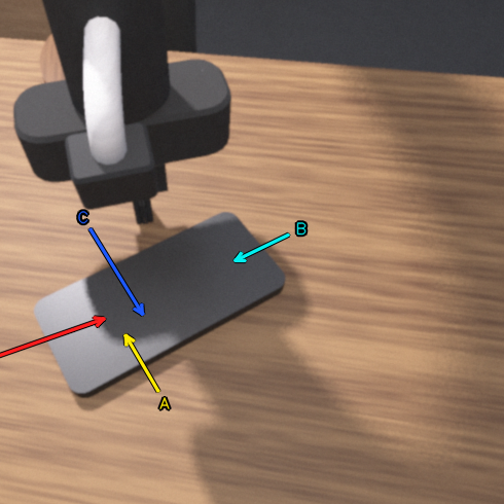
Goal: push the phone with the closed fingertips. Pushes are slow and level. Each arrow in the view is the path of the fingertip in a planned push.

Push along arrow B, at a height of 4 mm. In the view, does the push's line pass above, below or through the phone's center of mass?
Through it

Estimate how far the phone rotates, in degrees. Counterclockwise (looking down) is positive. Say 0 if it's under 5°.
0
